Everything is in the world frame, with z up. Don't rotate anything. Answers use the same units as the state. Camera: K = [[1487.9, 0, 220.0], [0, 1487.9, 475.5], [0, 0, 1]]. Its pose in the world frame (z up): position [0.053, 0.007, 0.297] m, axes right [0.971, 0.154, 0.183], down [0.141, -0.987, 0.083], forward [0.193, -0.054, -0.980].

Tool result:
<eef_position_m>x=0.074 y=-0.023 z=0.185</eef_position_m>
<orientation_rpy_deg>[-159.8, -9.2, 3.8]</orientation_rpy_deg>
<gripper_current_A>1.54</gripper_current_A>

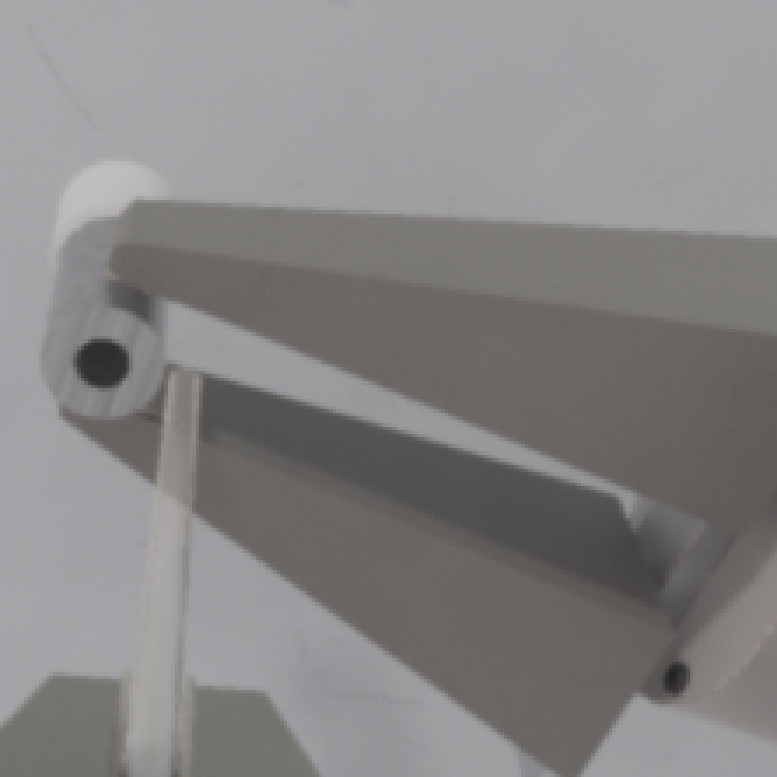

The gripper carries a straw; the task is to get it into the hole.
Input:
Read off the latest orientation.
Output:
[-159.8, -9.2, 3.8]
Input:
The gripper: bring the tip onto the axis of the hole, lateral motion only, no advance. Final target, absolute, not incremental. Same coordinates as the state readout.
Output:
x=0.063 y=-0.023 z=0.184
